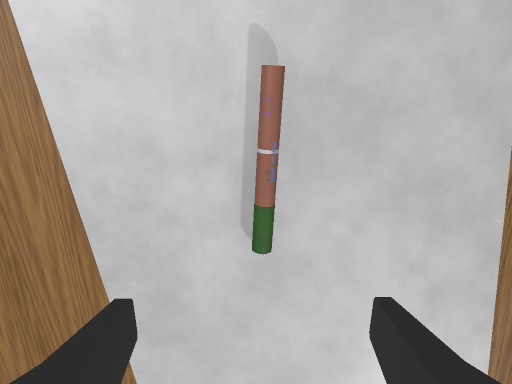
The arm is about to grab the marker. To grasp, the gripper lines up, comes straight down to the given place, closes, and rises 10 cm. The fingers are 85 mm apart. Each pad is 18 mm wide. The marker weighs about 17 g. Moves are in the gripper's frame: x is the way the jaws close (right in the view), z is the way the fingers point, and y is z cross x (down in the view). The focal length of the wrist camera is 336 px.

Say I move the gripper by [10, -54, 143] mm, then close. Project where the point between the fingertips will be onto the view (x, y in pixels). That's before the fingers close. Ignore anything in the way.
[267, 118]

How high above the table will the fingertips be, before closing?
8 mm

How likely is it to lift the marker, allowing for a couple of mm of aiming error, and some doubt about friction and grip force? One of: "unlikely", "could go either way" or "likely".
likely

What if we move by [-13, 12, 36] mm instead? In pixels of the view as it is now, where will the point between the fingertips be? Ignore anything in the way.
[226, 287]

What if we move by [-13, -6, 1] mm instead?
[217, 300]

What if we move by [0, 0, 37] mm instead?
[253, 263]

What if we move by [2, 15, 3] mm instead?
[258, 343]
